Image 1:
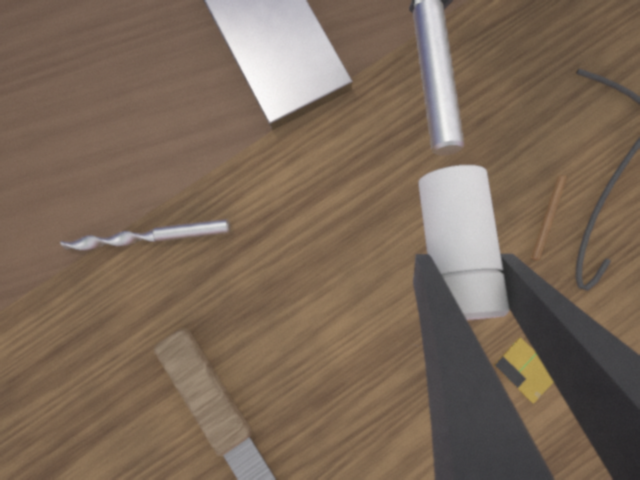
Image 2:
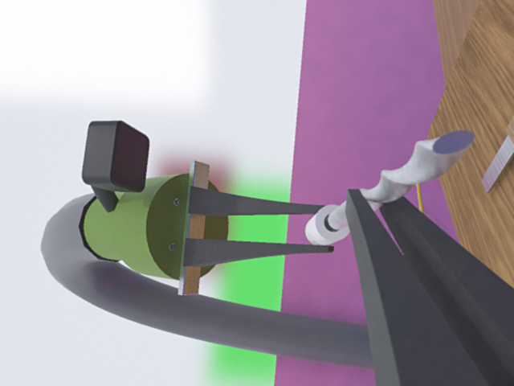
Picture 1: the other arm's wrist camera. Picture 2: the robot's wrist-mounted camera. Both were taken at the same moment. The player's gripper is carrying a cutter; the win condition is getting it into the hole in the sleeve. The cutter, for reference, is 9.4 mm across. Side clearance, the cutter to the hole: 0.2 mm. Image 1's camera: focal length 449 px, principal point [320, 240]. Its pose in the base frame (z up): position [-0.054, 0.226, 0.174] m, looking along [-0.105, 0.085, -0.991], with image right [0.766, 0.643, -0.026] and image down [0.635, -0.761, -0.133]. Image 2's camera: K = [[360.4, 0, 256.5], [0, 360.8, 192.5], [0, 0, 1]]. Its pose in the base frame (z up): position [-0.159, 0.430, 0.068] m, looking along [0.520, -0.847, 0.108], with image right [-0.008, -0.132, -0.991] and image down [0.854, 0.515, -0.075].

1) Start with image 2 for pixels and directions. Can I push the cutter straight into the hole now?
Yes. It's lined up and straight, so push it straight in.
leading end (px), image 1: [448, 150]
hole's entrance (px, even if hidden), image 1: [451, 178]
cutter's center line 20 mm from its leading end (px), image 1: [439, 88]
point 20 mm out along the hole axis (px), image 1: [442, 114]
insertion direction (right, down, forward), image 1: [0.07, 0.97, -0.22]
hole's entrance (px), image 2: [333, 222]
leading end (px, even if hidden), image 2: [337, 220]
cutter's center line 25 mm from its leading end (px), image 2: [349, 211]
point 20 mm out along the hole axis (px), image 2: [342, 216]
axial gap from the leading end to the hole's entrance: 0.9 cm
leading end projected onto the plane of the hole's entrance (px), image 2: [333, 222]
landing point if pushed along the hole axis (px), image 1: [452, 178]

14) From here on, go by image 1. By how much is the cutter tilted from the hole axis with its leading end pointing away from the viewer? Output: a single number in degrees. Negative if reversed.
0
